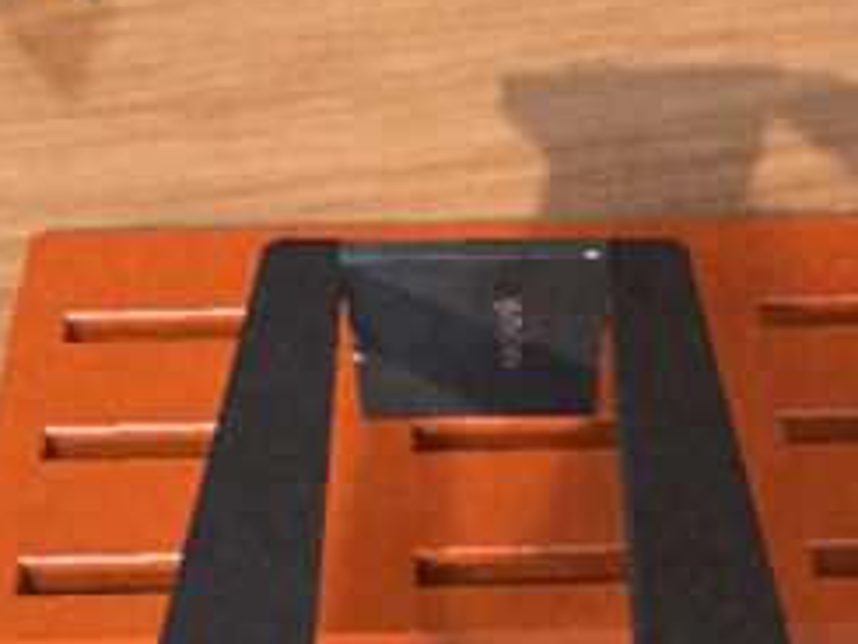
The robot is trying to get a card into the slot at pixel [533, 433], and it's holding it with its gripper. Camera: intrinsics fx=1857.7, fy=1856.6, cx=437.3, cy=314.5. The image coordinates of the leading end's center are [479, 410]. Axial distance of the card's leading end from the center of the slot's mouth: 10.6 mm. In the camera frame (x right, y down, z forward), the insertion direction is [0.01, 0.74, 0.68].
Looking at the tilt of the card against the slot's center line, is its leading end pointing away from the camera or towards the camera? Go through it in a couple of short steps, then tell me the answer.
If it were straight, the card would be seen about 45° from end-on
It's seen about 27° from end-on
Its tail end leans 45 - 27 = 18° towards the camera, so its leading end points away from the camera
Answer: away
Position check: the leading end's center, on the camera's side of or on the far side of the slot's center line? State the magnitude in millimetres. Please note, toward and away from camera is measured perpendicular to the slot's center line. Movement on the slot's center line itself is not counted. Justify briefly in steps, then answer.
Leading end at [479, 410], slot at [533, 433]
Gap along the axis ≈ 10.6 mm
Pushed straight in, it lands at [479, 479]
Its miss has a component of 47.6 px towards the camera
Scale that way ≈ 6.74 px/mm
Offset = 47.6 / 6.74 = 7.1 mm
Answer: 7.1 mm to the camera's side
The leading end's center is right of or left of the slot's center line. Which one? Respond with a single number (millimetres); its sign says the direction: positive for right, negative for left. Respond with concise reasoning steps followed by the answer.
Leading end at [479, 410], slot at [533, 433]
Gap along the axis ≈ 10.6 mm
Pushed straight in, it lands at [479, 479]
Its miss has a component of 53.8 px left
Scale that way ≈ 9.22 px/mm
Offset = 53.8 / 9.22 = 5.8 mm
Answer: -5.8
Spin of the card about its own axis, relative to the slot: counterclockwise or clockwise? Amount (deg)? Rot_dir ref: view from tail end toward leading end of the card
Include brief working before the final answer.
Across its leading end, its midline runs from [363, 411] to [595, 409]
Matched to the slot, that would run from [363, 414] to [595, 405]
So it's rolled about 2° clockwise
Answer: 2° clockwise
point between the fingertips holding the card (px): [474, 256]
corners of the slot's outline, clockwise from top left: [414, 422], [650, 416], [654, 444], [414, 450]
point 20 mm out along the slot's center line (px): [538, 298]
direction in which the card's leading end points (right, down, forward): [0.04, 0.49, 0.87]
